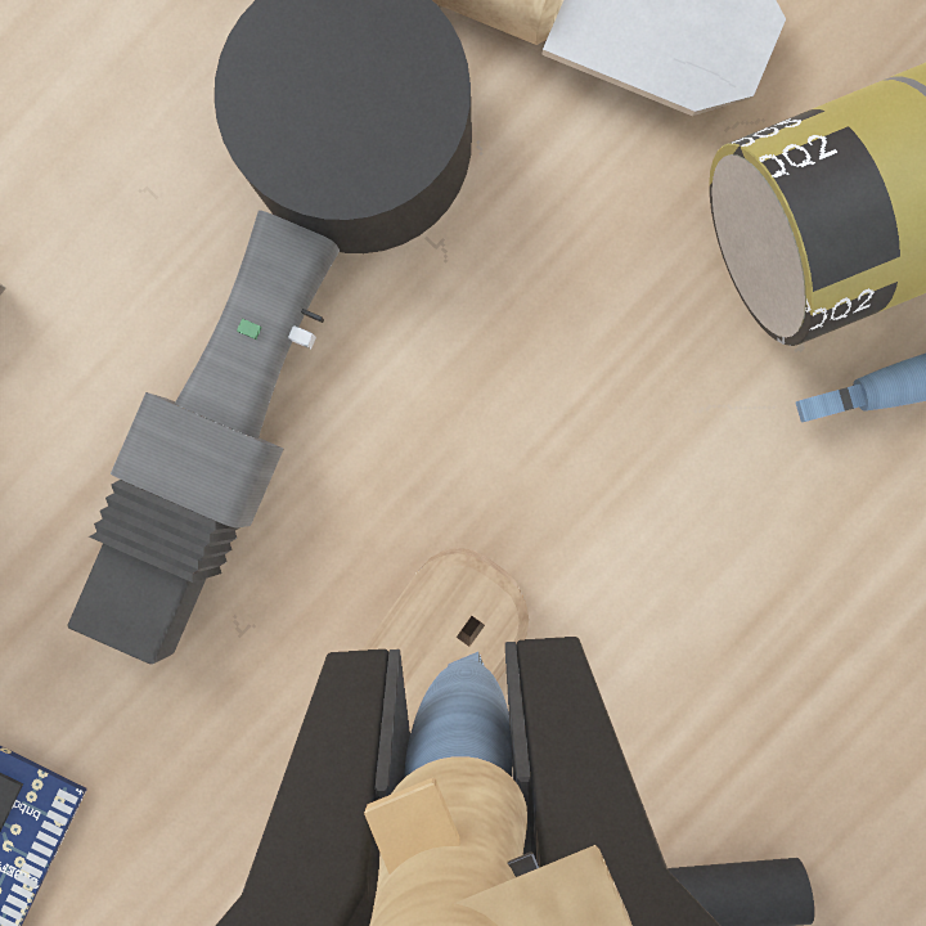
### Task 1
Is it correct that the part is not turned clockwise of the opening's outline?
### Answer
No

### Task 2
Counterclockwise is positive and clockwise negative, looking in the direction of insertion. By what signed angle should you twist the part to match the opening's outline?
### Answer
+31.8°

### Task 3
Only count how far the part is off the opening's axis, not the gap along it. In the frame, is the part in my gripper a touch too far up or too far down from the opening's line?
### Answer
up

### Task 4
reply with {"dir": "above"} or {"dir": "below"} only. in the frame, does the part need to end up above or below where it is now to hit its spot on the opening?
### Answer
{"dir": "below"}

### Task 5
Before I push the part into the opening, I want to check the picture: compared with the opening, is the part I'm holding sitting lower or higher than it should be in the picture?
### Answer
higher

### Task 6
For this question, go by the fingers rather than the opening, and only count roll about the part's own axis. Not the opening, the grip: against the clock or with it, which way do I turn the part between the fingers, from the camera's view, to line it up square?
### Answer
with
